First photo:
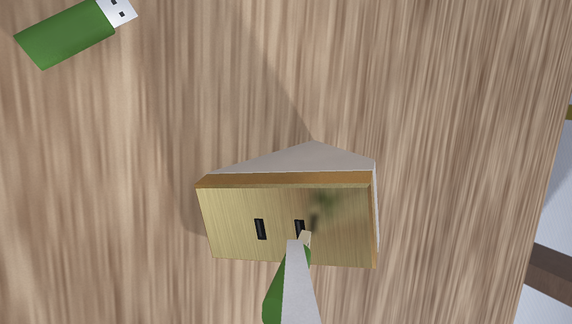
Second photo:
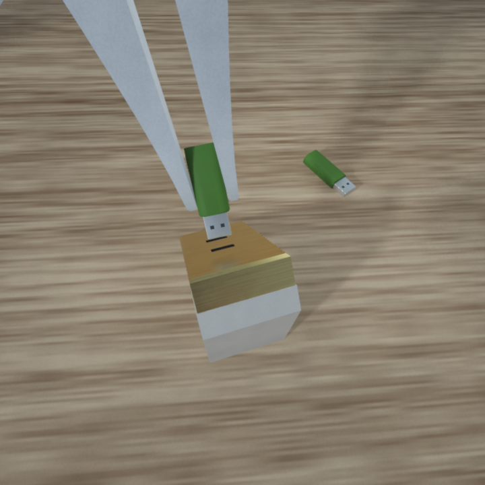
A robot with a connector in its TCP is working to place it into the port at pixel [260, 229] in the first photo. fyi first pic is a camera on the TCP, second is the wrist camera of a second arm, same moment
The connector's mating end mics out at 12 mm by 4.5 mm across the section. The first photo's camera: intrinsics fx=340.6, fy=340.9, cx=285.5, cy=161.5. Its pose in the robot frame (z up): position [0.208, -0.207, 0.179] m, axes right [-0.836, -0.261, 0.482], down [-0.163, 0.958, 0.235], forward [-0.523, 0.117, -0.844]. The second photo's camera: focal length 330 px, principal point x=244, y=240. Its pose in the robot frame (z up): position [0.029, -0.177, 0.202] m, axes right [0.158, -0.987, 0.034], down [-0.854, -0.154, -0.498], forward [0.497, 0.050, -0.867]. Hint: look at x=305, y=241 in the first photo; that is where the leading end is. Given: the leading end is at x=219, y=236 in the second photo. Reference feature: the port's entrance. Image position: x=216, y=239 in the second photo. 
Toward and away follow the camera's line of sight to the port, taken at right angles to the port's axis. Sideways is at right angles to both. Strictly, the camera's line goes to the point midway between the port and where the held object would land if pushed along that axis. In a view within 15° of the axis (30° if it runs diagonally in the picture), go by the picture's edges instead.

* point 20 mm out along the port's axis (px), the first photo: x=244, y=253
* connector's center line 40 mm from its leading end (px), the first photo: x=279, y=304
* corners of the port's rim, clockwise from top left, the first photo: x=253, y=218, x=263, y=218, x=267, y=240, x=257, y=239
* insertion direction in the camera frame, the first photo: [0.28, -0.37, 0.89]
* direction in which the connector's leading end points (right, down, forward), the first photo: [0.28, -0.37, 0.89]
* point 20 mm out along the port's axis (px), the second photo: x=209, y=205
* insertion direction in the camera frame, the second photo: [0.19, 0.94, 0.27]
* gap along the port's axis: 8 mm
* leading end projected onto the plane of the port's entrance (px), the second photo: x=223, y=250
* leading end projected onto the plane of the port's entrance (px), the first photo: x=309, y=232

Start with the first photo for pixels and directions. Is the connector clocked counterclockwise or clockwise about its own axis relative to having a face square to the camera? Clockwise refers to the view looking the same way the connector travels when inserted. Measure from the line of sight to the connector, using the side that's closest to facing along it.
counterclockwise

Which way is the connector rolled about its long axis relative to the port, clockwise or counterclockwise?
clockwise

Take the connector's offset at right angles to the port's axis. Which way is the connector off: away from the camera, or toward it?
toward

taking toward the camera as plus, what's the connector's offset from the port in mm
+13 mm

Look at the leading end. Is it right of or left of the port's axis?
right

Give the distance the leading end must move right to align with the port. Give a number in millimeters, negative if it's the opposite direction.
-22

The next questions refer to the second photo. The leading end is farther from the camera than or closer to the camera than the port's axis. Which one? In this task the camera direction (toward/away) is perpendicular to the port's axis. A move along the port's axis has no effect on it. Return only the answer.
closer

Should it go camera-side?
No.
